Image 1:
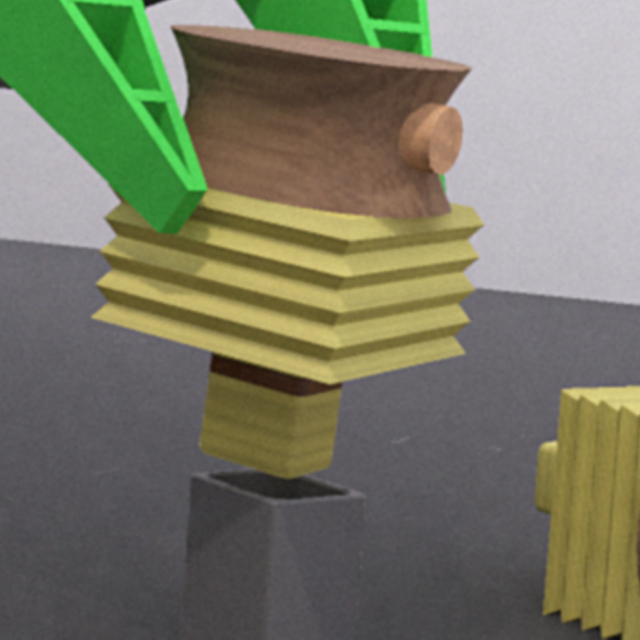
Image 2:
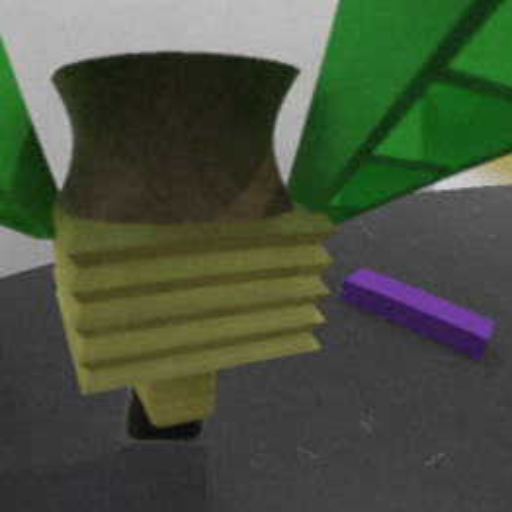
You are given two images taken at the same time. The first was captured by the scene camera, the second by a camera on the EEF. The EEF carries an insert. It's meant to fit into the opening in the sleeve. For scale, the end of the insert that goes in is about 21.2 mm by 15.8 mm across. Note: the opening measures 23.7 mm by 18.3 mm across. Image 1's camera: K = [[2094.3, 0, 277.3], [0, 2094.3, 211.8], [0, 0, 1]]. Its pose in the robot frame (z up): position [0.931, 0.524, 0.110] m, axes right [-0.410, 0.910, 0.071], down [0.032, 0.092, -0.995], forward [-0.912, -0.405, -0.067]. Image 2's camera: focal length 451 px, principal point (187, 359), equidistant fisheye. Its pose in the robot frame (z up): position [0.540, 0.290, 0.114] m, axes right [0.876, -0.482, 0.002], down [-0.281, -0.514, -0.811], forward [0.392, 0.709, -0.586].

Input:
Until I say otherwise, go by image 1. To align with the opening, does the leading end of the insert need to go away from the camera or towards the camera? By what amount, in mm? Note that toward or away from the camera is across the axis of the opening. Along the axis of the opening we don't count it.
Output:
towards, 0.5 mm
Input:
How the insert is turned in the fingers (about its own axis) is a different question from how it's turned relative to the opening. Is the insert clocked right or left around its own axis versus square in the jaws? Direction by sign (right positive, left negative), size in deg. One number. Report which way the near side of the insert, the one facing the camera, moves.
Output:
19.9
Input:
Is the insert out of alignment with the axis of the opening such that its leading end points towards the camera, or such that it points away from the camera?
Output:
away
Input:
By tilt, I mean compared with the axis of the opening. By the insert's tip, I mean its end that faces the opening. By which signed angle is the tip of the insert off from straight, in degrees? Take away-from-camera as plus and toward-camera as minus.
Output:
+4.5°
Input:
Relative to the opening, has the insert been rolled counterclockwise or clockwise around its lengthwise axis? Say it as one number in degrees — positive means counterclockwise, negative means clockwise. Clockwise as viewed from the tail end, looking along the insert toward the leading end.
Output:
19.9
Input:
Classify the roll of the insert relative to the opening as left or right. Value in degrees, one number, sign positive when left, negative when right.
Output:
-19.9
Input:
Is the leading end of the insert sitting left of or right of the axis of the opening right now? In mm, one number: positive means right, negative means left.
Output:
-2.8
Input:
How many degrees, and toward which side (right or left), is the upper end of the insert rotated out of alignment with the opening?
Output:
3.6° to the right
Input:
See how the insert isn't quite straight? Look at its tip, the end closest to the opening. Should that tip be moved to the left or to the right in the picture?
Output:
Right
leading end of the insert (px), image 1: (264, 459)
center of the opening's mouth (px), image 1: (277, 483)
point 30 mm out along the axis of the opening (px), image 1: (289, 323)
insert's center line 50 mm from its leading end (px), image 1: (300, 194)
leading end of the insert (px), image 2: (171, 399)
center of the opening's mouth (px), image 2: (165, 406)
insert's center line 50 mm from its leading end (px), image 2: (168, 200)
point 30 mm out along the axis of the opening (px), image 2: (161, 307)
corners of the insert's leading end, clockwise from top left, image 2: (133, 384), (186, 374), (214, 415), (154, 428)
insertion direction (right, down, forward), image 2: [0.00, 0.81, 0.59]
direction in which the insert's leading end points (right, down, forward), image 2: [0.00, 0.87, 0.50]
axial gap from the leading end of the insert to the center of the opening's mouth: 4.4 mm
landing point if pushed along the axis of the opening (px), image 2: (172, 411)
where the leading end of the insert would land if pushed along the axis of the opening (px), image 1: (263, 482)
